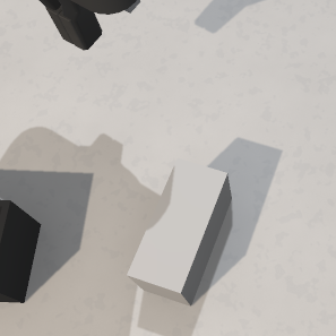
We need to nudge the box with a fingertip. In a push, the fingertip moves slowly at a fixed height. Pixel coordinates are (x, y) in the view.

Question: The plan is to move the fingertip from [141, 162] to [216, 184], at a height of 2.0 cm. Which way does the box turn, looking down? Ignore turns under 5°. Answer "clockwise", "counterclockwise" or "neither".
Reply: clockwise
